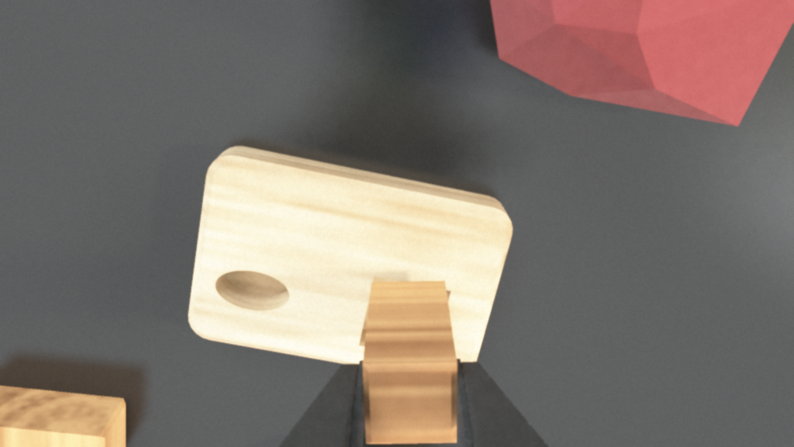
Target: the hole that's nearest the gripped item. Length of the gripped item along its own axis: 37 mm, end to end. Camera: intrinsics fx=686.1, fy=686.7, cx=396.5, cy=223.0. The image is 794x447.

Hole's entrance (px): (404, 318)
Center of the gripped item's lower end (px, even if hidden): (408, 312)
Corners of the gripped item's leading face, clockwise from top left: (376, 284), (440, 283), (440, 340), (378, 341)
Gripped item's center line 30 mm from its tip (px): (410, 385)
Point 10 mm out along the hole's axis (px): (405, 339)
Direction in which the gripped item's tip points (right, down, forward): [0.01, -0.32, 0.95]
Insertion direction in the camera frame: [-0.02, -0.32, 0.95]
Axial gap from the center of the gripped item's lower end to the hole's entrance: 4.8 mm
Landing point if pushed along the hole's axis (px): (408, 303)
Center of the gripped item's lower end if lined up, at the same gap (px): (404, 328)
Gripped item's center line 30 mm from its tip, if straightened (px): (414, 386)

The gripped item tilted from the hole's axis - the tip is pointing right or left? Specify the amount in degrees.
Right, 2 degrees

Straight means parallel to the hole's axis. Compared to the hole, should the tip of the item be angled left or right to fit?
Left.

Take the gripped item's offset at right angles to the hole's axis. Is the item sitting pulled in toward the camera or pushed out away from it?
Pulled in toward the camera, 3.8 mm.

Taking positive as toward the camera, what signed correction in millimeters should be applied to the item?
-3.8 mm

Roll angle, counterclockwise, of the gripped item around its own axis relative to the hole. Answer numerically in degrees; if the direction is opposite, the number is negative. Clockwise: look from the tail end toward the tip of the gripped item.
+13

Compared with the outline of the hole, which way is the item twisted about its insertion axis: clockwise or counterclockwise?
It's twisted counterclockwise.

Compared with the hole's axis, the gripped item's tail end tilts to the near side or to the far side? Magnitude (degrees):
0 degrees

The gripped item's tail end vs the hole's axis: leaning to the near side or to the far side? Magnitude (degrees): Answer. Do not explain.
0 degrees
